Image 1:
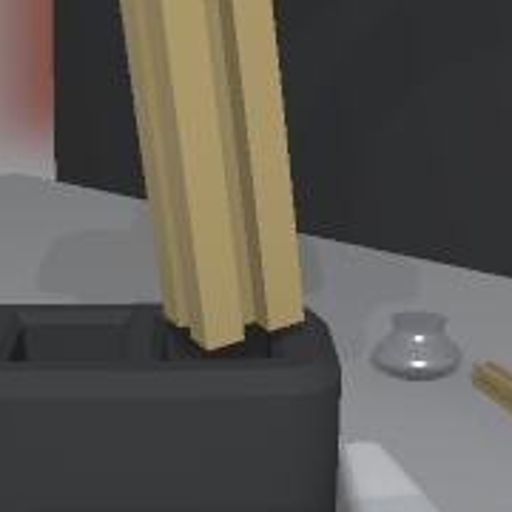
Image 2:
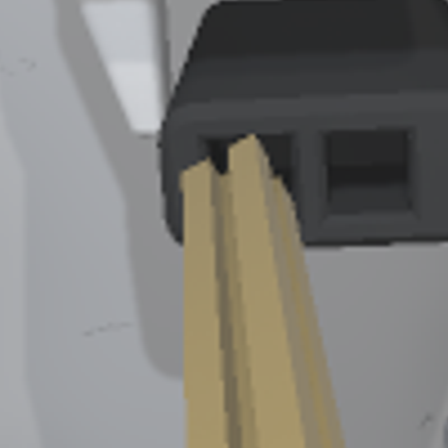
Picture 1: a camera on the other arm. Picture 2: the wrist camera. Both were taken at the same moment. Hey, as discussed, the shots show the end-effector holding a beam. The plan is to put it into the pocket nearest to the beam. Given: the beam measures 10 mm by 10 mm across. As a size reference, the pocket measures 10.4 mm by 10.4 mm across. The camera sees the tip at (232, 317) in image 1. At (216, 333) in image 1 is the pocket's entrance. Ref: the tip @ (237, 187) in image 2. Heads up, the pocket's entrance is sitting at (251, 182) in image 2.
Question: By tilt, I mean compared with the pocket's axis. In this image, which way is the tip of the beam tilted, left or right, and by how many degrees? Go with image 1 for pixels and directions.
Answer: Right, 6 degrees

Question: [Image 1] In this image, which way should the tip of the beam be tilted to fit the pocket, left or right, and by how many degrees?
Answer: Left, 6 degrees

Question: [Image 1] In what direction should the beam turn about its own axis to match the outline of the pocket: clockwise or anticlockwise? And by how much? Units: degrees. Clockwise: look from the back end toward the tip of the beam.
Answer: 25° clockwise

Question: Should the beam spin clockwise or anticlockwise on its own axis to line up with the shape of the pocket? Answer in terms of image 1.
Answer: Clockwise

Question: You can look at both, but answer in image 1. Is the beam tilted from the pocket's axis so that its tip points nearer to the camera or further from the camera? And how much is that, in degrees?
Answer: 2° further
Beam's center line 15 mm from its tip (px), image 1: (214, 167)
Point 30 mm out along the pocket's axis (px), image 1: (211, 17)
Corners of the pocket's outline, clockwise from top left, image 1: (164, 313), (267, 311), (274, 354), (160, 356)
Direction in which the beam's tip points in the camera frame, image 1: [0.12, 0.95, 0.29]
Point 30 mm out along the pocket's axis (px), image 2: (234, 276)
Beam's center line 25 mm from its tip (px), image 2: (245, 257)
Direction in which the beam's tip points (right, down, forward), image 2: [-0.16, -0.35, 0.92]
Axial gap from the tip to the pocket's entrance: 1.6 mm
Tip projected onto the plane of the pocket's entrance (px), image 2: (238, 182)
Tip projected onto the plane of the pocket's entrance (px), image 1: (233, 332)

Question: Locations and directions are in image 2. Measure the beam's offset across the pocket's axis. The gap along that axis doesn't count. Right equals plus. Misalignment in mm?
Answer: -1.5 mm
